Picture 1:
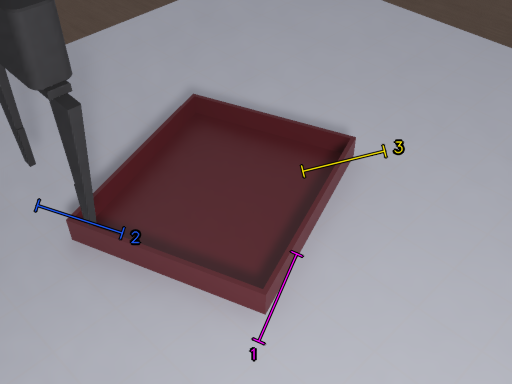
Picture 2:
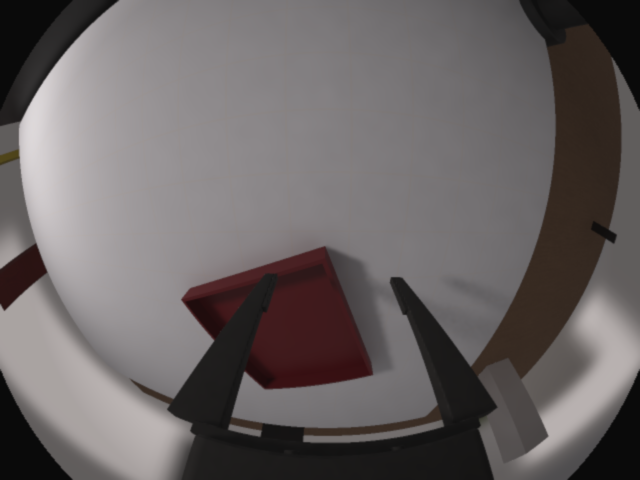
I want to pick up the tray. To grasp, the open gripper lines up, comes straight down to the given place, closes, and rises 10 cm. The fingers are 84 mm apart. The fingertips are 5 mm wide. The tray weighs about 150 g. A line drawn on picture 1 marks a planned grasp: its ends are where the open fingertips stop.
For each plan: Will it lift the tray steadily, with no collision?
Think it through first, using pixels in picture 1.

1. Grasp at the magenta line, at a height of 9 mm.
Open fingertips: (258, 341) and (296, 253)
Way in: a finger hits the tray at (295, 239).
Answer: No
